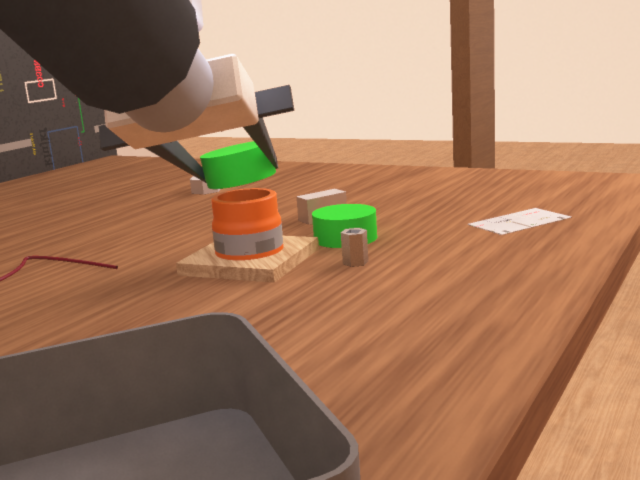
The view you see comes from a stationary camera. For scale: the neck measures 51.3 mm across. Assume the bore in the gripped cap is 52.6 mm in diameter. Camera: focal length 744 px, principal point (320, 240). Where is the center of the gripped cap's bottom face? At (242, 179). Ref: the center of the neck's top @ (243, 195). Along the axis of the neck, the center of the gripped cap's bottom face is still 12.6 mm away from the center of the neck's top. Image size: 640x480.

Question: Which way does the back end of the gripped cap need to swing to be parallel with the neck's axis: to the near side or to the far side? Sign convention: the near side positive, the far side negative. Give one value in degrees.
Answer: 2

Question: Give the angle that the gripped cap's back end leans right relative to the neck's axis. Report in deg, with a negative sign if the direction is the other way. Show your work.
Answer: Leading end at (242, 179)
20 mm back along its center line: (236, 154)
If it were straight, that would be at (239, 154)
The difference has a component of 3.5 px left
At about 1.29 px/mm, that's 3.5 / 1.29 = 2.7 mm
Its back end leans asin(2.7 / 20) = 8° that way, so its leading end points right
Answer: -8

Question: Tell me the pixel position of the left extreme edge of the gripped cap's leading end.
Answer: (207, 187)

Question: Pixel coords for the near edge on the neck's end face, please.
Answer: (244, 201)

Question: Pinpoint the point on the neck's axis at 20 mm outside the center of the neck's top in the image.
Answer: (241, 170)

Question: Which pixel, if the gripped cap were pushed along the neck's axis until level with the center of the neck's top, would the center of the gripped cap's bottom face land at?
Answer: (243, 195)

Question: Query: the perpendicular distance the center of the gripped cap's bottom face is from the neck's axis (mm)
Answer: 0.2
